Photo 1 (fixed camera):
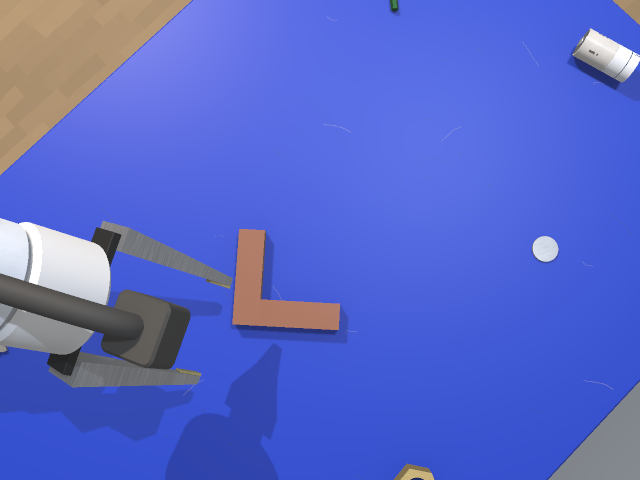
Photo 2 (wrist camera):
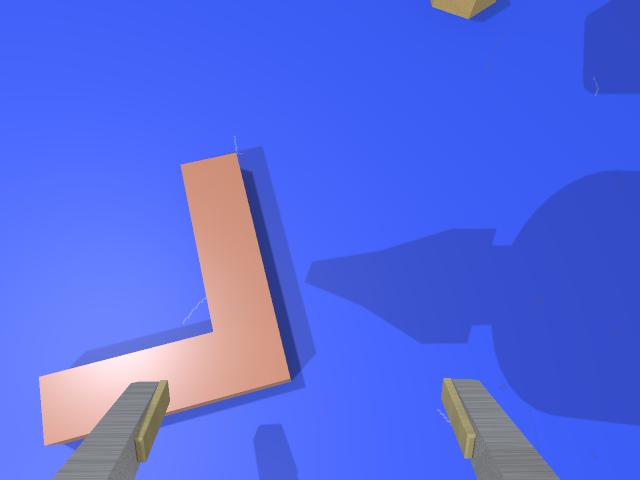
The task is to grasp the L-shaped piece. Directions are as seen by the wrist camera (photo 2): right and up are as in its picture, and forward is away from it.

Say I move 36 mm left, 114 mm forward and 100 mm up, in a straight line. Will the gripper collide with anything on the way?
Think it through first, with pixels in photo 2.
Path of the gripper's tip: [306, 388] to [237, 107]
Height above the table: 61 mm to -13 mm
After 126 mm, a finger hits the table at [163, 144].
Answer: Yes

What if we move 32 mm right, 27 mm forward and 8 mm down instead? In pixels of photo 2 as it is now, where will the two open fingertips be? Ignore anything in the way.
[304, 388] and [526, 387]
